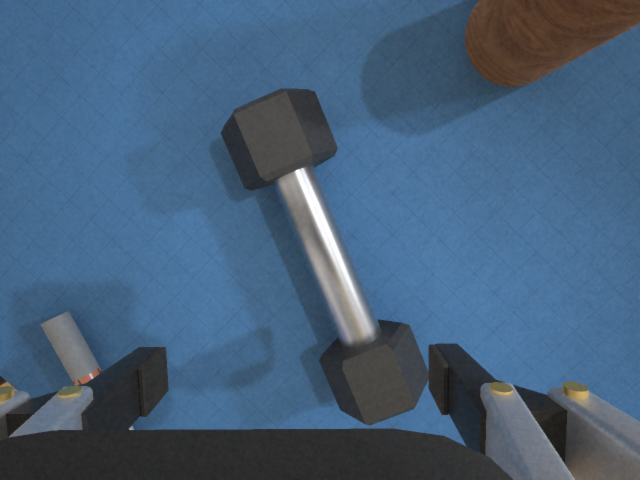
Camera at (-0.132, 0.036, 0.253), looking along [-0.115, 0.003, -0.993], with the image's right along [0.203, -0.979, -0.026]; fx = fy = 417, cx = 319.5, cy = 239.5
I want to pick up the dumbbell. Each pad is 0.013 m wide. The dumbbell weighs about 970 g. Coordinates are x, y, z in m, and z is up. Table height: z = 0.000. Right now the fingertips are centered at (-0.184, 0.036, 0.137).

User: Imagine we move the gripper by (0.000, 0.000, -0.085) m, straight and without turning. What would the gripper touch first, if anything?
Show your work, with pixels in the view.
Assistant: Path of the gripper's tip: (296, 367) to (310, 295)
Height above the table: 0.137 m to 0.052 m
Nothing is in the way.
Answer: Nothing

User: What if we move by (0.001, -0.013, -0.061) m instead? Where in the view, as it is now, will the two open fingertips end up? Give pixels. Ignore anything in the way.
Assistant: (251, 314) and (425, 312)

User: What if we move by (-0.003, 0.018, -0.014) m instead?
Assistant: (129, 348) and (361, 345)

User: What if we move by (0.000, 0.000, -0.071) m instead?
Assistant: (227, 304) and (392, 302)

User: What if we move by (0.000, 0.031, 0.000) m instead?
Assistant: (66, 347) and (324, 344)

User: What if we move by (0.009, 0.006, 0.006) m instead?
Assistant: (142, 342) and (417, 339)
